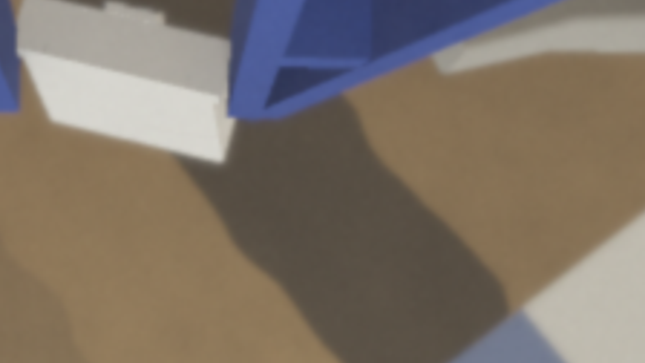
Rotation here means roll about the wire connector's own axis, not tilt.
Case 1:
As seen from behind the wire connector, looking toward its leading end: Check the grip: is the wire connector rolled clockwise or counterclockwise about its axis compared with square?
Clockwise
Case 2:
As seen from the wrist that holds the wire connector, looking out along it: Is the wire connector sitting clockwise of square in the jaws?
Yes
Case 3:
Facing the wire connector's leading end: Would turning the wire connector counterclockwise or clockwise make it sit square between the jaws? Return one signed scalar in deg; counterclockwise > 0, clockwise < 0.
-14
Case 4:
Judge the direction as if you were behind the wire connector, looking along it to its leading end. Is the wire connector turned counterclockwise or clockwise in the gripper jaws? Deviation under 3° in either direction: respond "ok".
Clockwise
